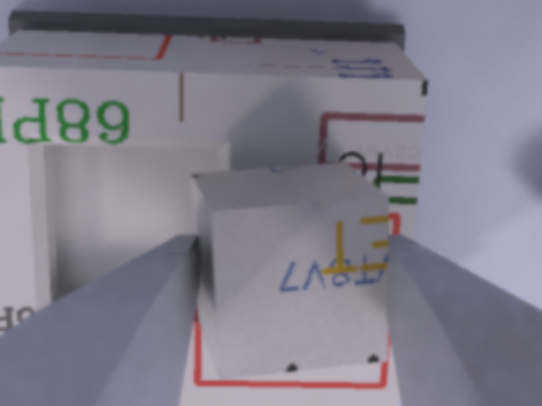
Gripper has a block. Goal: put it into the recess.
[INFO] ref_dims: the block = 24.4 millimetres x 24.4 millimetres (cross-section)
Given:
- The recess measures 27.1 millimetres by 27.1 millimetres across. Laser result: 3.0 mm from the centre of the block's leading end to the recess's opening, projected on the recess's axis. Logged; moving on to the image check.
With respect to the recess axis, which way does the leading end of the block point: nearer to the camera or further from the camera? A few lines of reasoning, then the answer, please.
Leading end at (271, 243)
20 mm back along its center line: (299, 284)
If it were straight, that would be at (275, 293)
The difference has a component of 11.0 px nearer to the camera
At about 6.62 px/mm, that's 11.0 / 6.62 = 1.7 mm
Its rear end leans asin(1.7 / 20) = 5° that way, so its leading end points further from the camera
So: further

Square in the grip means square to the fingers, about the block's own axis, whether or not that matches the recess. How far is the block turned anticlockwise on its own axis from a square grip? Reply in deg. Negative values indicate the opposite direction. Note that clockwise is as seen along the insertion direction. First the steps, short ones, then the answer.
Across its leading end, its midline runs from (194, 249) to (346, 236)
Square in the fingers, that would run from (194, 247) to (345, 238)
So it's rolled about 1° anticlockwise
So: 1

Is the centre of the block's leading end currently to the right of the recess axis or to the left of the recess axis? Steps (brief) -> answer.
Leading end at (271, 243), recess at (130, 232)
Gap along the axis ≈ 3.0 mm
Pushed straight in, it lands at (270, 236)
Its miss has a component of 139.6 px to the right
Scale that way ≈ 6.27 px/mm
Offset = 139.6 / 6.27 = 22.3 mm
So: right

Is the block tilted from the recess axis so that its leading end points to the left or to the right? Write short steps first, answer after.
Leading end at (271, 243)
20 mm back along its center line: (299, 284)
If it were straight, that would be at (275, 293)
The difference has a component of 22.9 px to the right
At about 7.15 px/mm, that's 22.9 / 7.15 = 3.2 mm
Its rear end leans asin(3.2 / 20) = 9° that way, so its leading end points to the left
So: left

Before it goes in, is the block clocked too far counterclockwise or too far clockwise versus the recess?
counterclockwise

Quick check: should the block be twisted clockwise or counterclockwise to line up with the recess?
clockwise
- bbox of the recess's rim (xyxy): [40, 147, 217, 311]
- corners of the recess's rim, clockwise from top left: (40, 147), (217, 152), (214, 311), (48, 308)
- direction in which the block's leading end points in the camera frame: [-0.21, -0.29, 0.93]
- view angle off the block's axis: 20°
